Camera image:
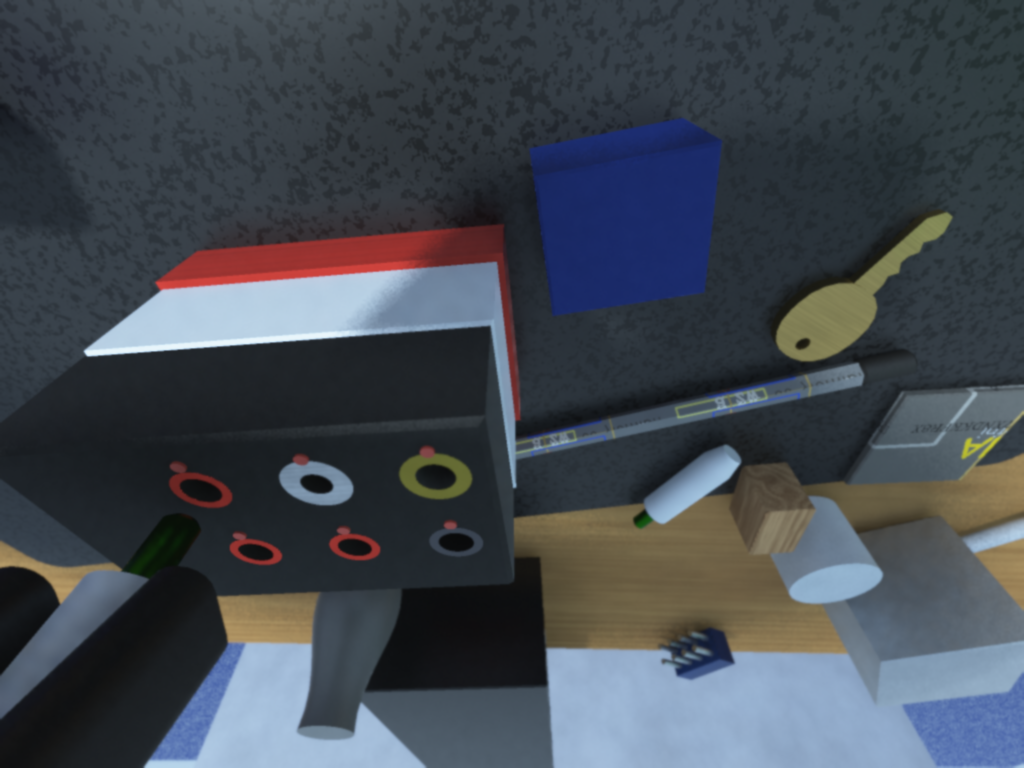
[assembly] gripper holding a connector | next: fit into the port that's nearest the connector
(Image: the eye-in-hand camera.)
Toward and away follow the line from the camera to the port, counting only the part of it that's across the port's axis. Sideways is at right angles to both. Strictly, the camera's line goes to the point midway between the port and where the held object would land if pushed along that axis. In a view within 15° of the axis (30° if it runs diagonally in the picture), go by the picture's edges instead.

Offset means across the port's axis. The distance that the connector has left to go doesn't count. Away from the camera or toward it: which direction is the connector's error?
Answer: Away from the camera.
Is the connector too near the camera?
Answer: No
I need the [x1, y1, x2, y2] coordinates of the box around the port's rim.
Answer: [179, 478, 222, 502]
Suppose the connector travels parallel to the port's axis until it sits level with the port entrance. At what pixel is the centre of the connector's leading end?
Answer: (194, 506)
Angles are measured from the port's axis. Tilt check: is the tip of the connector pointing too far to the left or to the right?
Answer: right
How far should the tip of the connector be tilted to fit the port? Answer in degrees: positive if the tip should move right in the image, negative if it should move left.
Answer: -3°
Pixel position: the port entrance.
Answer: (201, 490)
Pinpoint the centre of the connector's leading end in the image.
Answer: (185, 520)
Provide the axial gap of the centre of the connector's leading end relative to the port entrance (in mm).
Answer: 3
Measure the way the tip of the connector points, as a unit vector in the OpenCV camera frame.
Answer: [0.04, -0.62, 0.79]
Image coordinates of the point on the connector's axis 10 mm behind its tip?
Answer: (138, 585)
